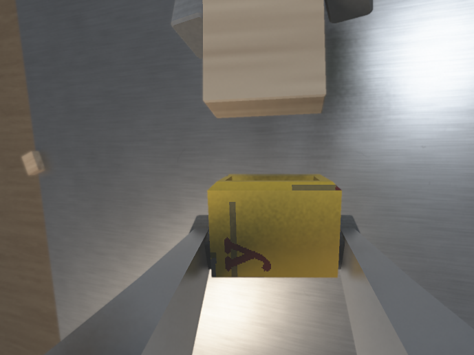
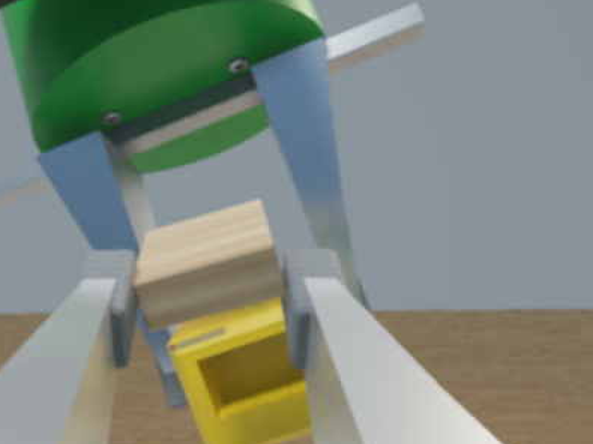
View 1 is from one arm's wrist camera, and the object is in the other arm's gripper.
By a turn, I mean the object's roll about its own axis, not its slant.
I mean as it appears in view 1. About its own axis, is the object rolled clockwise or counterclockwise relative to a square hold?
Clockwise
